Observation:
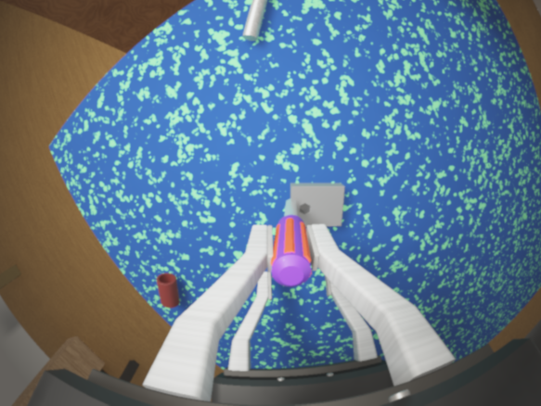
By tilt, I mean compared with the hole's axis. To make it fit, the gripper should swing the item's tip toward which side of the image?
Left
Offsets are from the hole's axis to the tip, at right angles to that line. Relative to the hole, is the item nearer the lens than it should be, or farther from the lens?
Nearer
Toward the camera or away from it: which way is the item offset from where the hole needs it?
Toward
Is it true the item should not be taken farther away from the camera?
No
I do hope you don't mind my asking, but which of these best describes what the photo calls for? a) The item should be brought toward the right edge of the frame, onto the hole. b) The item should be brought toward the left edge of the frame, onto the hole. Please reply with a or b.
a
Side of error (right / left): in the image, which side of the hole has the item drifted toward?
Left
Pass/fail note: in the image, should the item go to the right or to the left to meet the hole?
To the right
